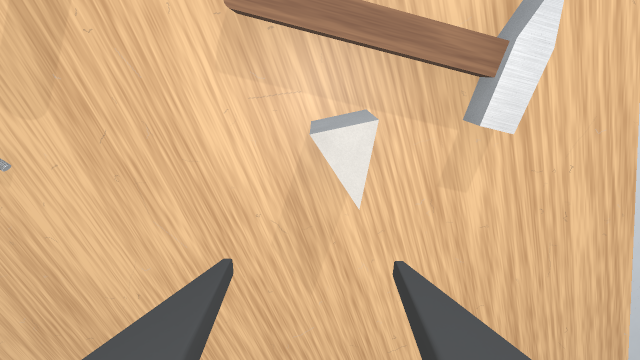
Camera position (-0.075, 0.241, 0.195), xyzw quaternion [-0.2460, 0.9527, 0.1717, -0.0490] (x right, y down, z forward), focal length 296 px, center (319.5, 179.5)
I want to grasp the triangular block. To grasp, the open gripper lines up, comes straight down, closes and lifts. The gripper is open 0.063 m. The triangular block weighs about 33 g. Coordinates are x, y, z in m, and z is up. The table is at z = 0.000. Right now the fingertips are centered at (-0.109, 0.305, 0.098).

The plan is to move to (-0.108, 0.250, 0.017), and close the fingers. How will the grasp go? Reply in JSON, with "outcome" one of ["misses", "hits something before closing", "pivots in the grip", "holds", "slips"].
{"outcome": "slips"}

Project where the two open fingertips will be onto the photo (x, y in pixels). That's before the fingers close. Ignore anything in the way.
(304, 111) and (411, 113)
